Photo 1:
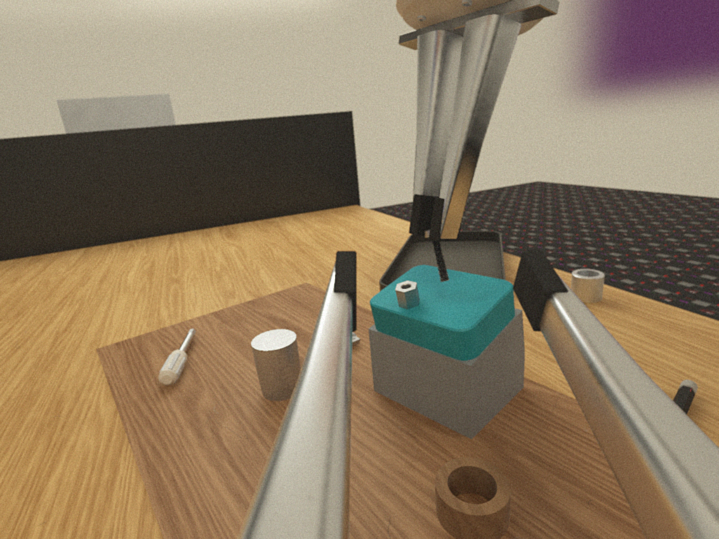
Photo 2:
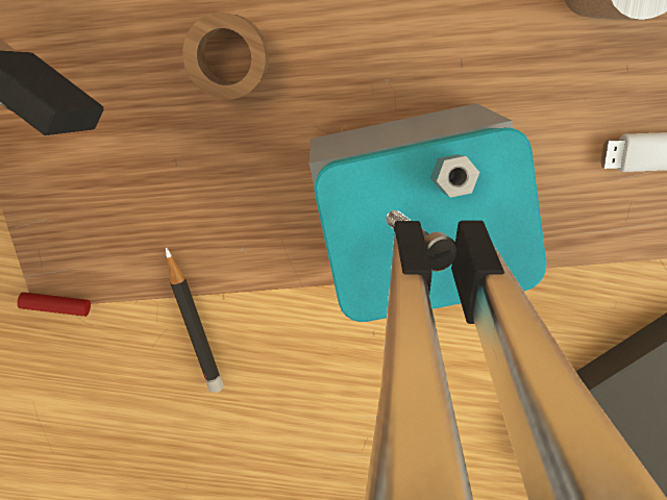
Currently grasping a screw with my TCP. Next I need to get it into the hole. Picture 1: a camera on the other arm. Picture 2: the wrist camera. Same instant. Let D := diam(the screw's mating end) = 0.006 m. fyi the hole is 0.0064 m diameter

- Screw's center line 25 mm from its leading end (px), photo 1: (436, 242)
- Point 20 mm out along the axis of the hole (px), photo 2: (472, 182)
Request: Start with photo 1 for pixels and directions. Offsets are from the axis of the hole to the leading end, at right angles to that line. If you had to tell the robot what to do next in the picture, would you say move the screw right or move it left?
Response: I'd say move it left.
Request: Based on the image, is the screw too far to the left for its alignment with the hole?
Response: No
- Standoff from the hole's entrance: 4.6 mm
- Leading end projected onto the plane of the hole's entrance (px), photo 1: (445, 287)
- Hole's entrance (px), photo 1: (406, 286)
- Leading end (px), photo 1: (445, 280)
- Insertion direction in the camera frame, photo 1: [0.22, 0.88, 0.43]
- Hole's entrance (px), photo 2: (458, 176)
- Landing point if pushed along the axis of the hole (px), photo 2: (391, 215)
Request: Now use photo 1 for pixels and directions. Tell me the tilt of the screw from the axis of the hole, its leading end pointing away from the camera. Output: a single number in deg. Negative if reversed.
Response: -22
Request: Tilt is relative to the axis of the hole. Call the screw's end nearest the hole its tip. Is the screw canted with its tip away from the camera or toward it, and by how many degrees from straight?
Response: Tip toward the camera, 22°
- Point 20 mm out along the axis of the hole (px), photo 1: (400, 259)
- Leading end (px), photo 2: (393, 217)
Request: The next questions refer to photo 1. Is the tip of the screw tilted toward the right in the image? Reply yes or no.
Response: yes
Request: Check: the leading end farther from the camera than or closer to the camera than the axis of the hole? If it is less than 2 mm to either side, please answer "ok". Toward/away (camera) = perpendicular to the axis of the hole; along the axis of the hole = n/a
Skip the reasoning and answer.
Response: Closer
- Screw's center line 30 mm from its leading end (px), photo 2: (435, 250)
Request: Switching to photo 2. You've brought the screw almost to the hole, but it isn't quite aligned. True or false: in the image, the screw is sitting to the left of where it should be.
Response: True
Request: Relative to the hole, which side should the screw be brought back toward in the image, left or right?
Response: Right
